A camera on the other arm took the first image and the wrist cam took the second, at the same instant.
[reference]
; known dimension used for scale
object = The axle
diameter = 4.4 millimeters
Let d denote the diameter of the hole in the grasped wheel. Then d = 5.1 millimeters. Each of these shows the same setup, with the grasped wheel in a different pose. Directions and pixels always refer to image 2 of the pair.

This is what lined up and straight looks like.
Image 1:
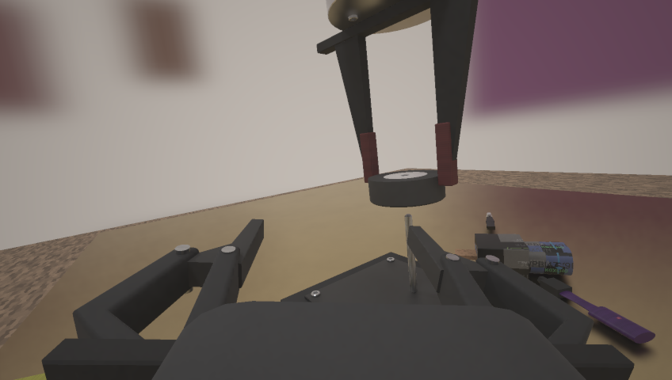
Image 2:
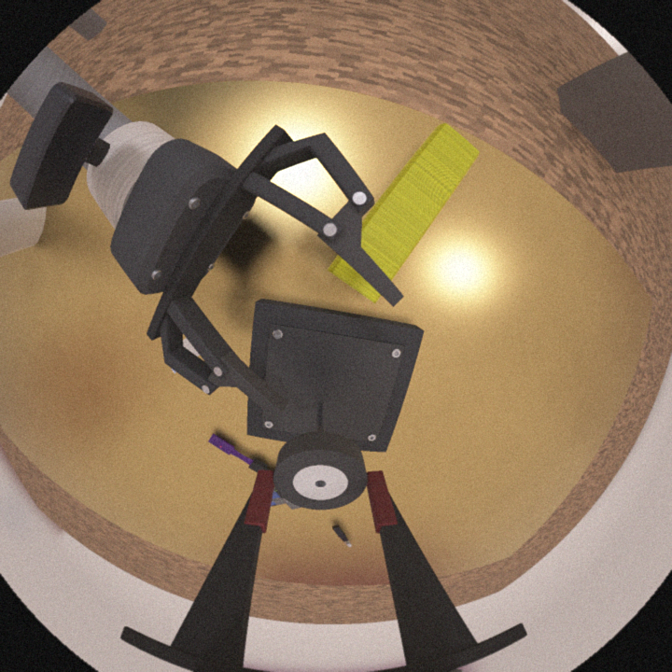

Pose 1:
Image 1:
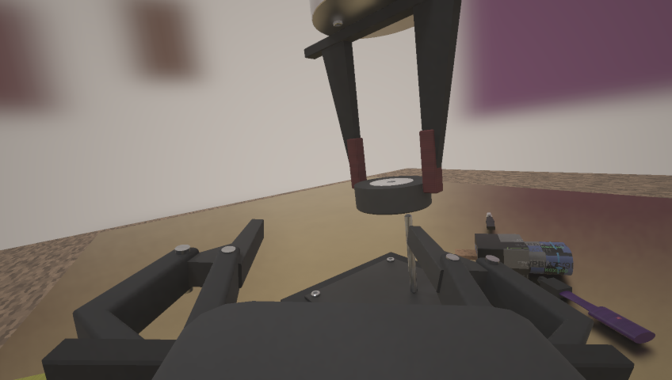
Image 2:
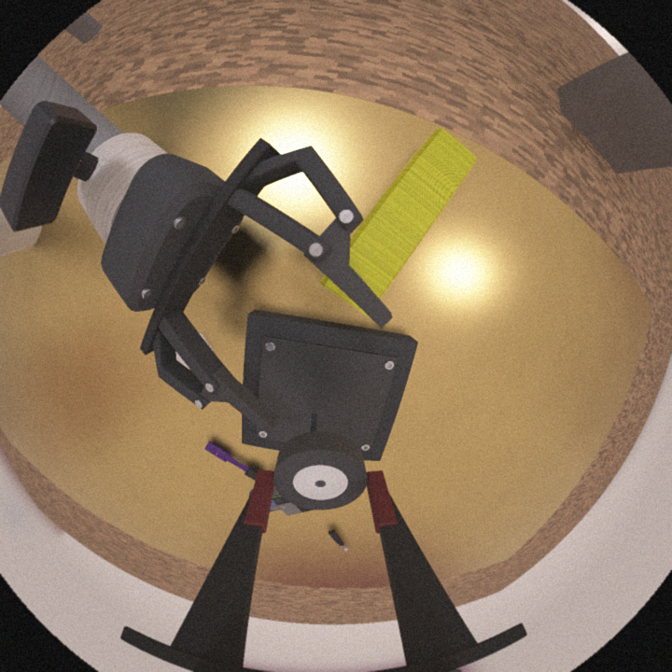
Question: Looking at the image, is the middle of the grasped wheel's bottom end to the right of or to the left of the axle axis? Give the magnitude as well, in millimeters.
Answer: right, 4 mm
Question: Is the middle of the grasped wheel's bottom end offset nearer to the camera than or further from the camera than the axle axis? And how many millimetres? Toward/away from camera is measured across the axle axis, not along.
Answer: nearer, 7 mm
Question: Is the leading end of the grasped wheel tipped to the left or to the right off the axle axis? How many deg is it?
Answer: 0°
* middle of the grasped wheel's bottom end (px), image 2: (320, 463)
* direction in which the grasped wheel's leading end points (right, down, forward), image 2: [-0.05, -0.27, 0.96]
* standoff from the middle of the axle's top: 7 mm

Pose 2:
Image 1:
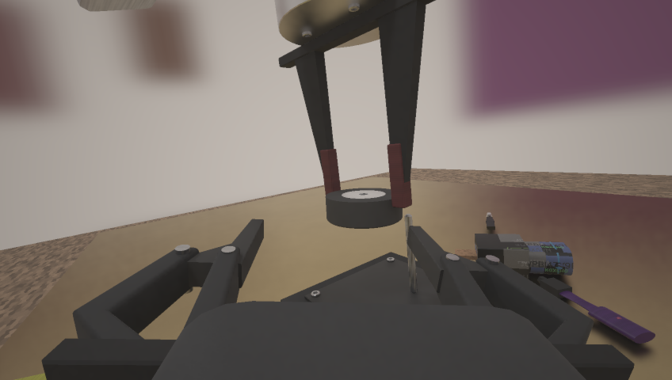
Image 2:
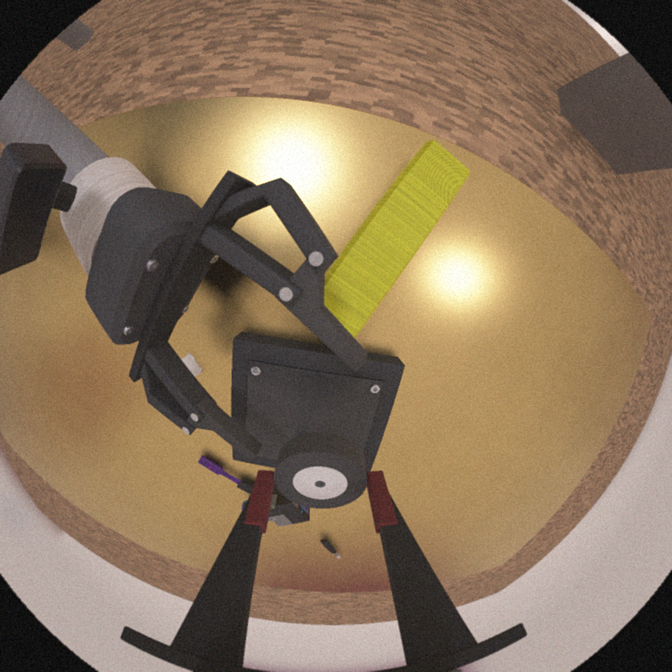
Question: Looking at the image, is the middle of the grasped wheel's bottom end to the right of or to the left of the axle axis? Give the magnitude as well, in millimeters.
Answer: right, 13 mm
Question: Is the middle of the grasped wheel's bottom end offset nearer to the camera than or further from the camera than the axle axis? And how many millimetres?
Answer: nearer, 23 mm
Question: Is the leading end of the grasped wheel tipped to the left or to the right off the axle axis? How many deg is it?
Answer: right, 2°
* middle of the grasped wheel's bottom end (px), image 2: (321, 463)
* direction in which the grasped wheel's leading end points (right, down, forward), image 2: [0.00, -0.31, 0.95]
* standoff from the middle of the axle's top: 2 mm

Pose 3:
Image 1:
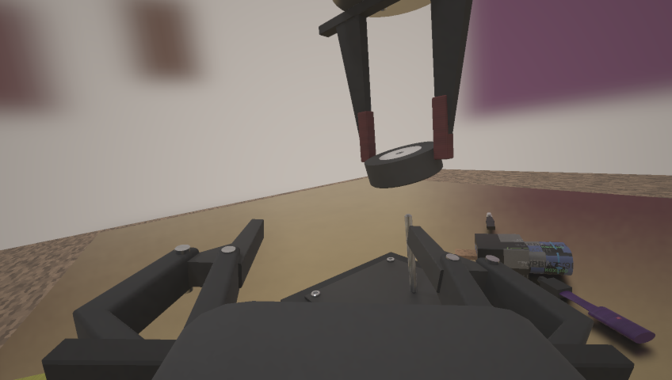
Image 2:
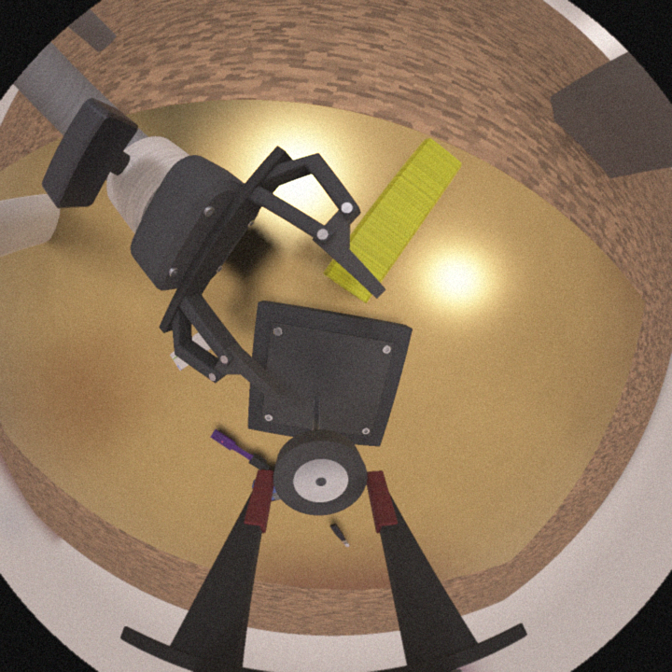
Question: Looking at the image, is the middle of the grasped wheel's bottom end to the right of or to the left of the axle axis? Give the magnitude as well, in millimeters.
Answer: right, 2 mm
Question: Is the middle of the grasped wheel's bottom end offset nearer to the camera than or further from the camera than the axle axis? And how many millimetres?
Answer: further, 3 mm
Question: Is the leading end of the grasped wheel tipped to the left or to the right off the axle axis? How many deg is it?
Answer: left, 4°
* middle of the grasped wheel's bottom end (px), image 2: (318, 467)
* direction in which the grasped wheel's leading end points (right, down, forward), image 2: [-0.13, -0.03, 0.99]
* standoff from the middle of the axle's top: 23 mm

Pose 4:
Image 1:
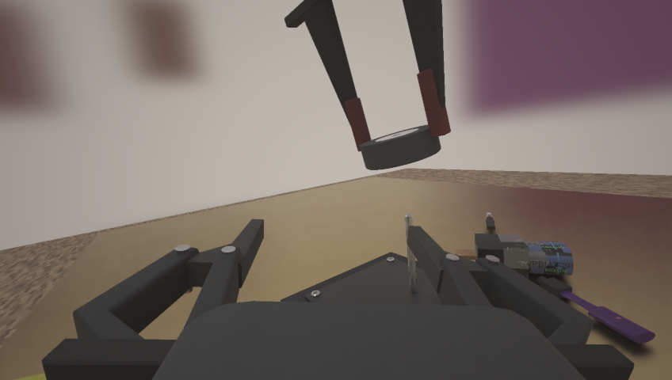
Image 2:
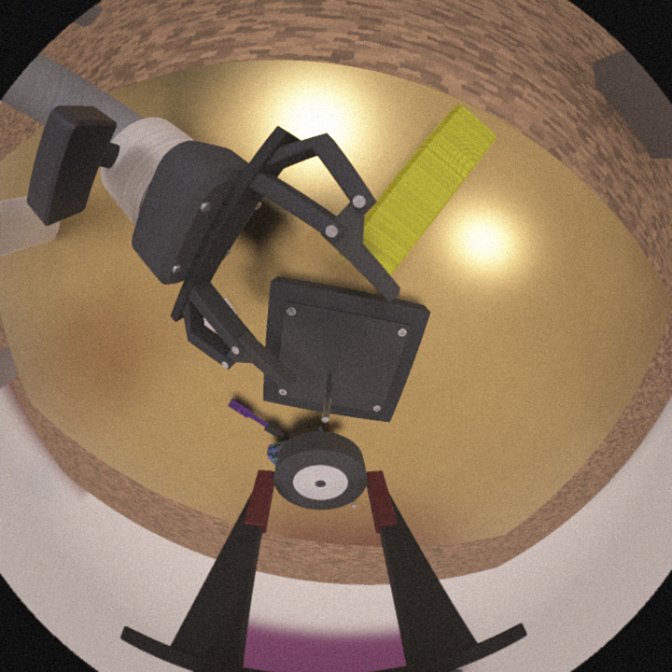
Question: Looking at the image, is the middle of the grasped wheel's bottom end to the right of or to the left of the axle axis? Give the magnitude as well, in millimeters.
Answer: 0 mm
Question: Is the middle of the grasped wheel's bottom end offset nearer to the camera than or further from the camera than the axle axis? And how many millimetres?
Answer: nearer, 1 mm
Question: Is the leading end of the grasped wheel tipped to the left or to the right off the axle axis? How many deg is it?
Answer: left, 4°
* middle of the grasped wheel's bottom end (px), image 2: (320, 463)
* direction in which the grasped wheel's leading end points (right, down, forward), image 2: [-0.05, -0.27, 0.96]
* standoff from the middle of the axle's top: 33 mm
